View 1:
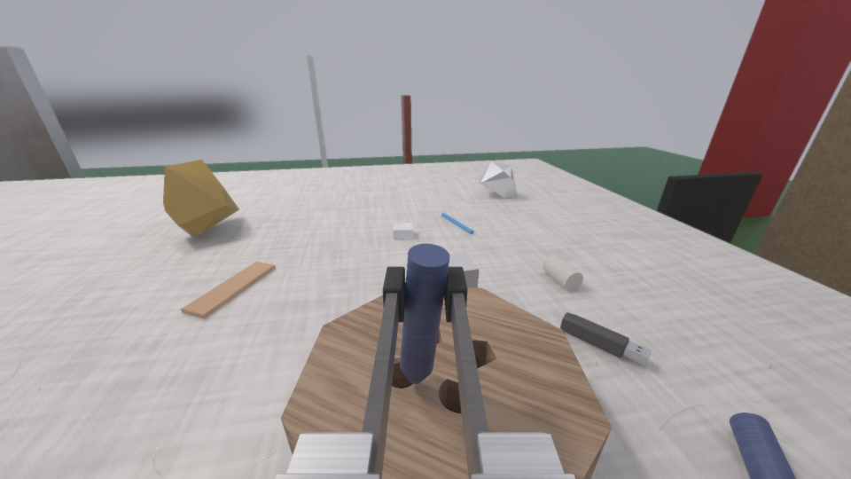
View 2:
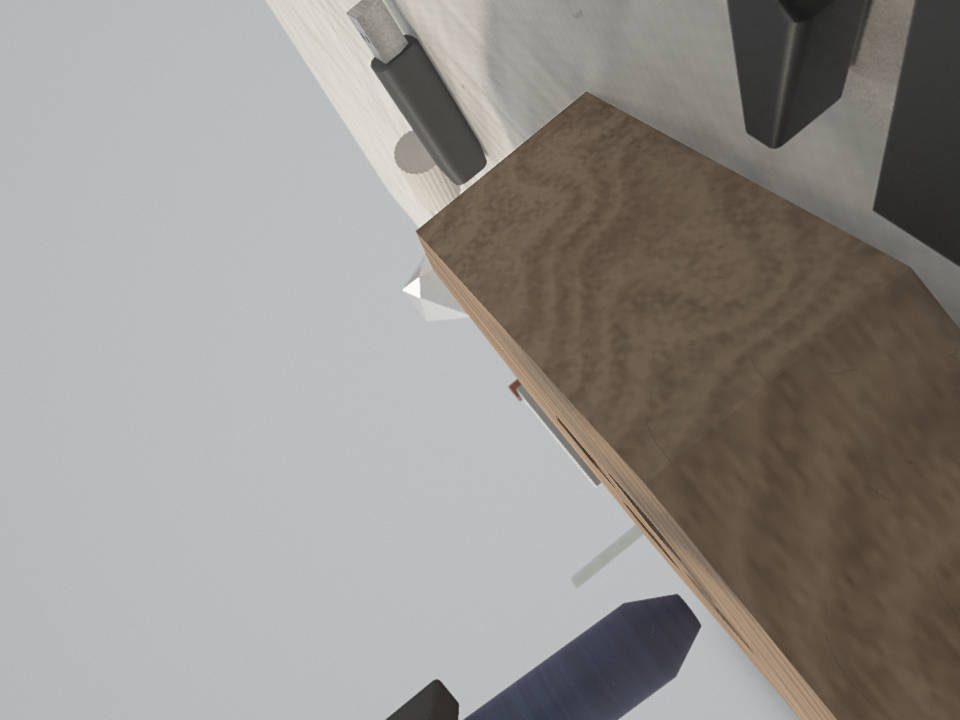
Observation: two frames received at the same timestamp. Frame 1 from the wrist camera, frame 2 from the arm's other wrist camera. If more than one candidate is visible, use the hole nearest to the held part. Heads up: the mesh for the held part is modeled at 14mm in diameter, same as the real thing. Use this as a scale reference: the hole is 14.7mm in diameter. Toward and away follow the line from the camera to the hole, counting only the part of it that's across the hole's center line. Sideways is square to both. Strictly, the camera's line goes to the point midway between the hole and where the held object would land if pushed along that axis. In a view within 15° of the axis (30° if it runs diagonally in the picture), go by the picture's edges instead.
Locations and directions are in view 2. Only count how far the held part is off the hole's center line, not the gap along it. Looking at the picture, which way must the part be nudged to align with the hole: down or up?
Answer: Down
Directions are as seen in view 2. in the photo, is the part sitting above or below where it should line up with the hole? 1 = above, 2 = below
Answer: 1
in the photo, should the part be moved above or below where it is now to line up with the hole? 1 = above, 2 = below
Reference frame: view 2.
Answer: 2
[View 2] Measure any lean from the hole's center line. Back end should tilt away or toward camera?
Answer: away
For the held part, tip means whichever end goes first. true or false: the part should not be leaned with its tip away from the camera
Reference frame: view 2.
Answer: true
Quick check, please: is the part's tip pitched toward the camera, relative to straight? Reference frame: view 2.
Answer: No
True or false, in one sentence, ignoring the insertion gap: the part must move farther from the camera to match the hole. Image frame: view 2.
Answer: True, it must move farther from the camera.
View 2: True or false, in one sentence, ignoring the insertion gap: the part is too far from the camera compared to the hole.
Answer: False, it is not too far from the camera.
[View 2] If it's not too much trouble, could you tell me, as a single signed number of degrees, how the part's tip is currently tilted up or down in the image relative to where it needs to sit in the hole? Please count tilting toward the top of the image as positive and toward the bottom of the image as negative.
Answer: -3°
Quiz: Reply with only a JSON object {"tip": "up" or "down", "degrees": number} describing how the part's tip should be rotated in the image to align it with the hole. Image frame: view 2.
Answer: {"tip": "up", "degrees": 3}
